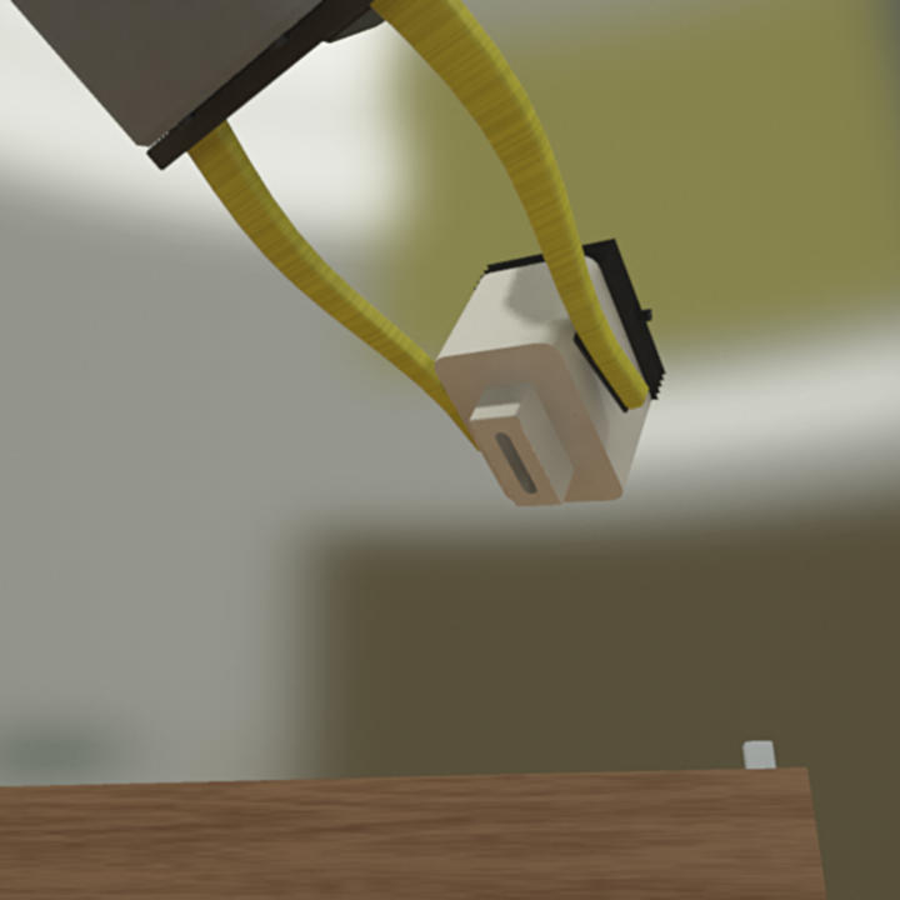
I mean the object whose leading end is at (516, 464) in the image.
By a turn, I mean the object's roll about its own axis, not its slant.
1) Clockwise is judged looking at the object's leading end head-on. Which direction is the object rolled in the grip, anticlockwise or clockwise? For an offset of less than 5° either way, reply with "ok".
Clockwise
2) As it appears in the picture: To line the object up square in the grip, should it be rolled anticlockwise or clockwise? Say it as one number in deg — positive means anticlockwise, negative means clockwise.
12
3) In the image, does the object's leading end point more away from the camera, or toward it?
Toward
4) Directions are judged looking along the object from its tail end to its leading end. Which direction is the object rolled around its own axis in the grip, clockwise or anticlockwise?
Anticlockwise
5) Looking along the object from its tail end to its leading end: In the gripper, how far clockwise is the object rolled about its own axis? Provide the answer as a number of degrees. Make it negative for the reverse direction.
-12
